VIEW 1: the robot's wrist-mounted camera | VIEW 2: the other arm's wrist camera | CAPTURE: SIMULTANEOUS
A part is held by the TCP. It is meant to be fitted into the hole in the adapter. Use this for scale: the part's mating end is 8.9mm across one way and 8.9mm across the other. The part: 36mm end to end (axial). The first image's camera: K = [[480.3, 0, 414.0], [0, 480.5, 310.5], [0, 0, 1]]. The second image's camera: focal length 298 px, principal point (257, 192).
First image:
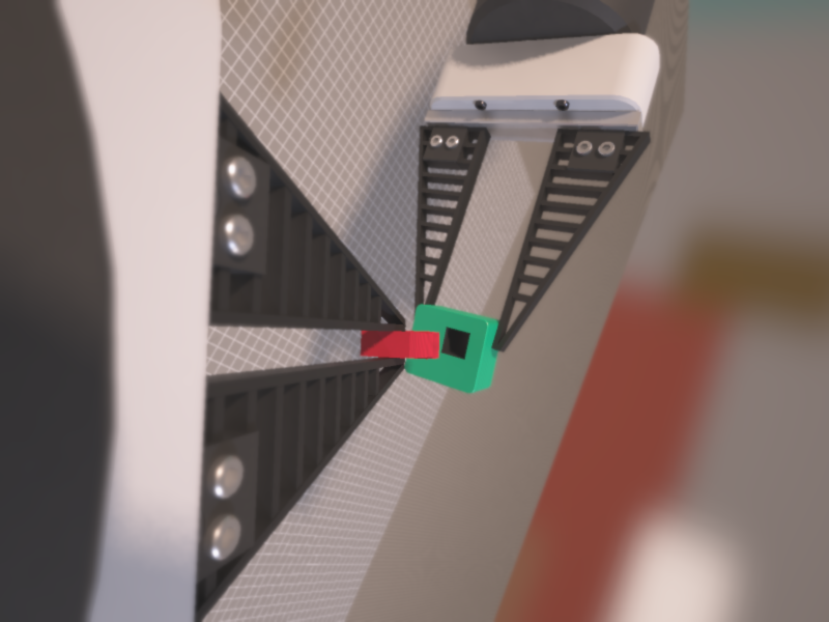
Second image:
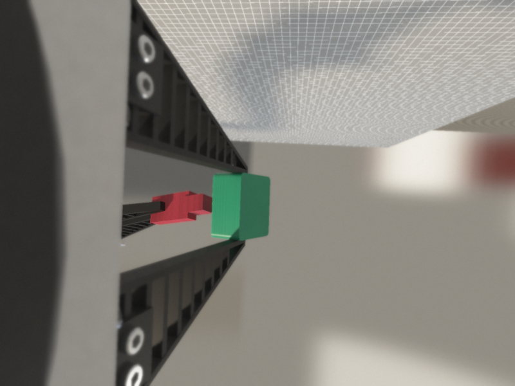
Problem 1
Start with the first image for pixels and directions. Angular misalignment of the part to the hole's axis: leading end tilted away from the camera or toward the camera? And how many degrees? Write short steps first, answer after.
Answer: If it were straight, the part would be seen about 29° from end-on
It's seen about 19° from end-on
Its back end leans 29 - 19 = 10° toward the camera, so its leading end points away from the camera
Final answer: away, 10 deg
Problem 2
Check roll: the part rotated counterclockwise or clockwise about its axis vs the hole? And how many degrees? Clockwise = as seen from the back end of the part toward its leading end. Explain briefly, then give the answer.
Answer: Across its leading end, its midline runs from (427, 357) to (427, 332)
Matched to the hole, that would run from (424, 356) to (430, 333)
So it's rolled about 12° counterclockwise
Final answer: counterclockwise, 12 deg
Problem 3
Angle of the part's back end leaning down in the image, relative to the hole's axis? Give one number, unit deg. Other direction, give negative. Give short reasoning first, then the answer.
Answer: Leading end at (427, 344)
30 mm back along its center line: (393, 344)
If it were straight, that would be at (378, 348)
The difference has a component of 3.2 px up in the image
At about 3.41 px/mm, that's 3.2 / 3.41 = 0.9 mm
Its back end leans asin(0.9 / 30) = 2° that way, so its leading end points down in the image
Final answer: -2
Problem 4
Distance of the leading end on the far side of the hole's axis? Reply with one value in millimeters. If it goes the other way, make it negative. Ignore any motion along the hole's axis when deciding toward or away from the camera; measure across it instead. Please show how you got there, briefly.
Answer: The first image: leading end at (427, 344), hole at (455, 343)
The second image: leading end at (207, 203), hole at (225, 213)
Let g be the gap along the axis, d the offset away from the first image's camera, and s the offset downward in the first image
s ≈ -0.1 mm
In the first image it looks 9.8 mm out along the axis: 0.43 g + 0.9 d = 9.8
In the second image it looks 9.6 mm out along the axis: 0.8 g - 0.15 d - 0.58 s = 9.6
Solving: g = 12.8 mm, d = 4.8 mm
Final answer: 4.8
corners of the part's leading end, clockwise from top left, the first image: (416, 332), (439, 333), (438, 357), (415, 356)
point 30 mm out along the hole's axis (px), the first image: (414, 346)
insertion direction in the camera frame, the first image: [0.51, 0.02, 0.86]
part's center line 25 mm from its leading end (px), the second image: (171, 208)
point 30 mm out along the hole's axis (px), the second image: (181, 210)
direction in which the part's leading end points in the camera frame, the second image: [0.89, -0.13, -0.43]
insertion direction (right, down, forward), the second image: [0.86, 0.02, -0.51]
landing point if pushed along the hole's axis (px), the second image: (227, 204)
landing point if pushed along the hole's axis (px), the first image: (443, 343)
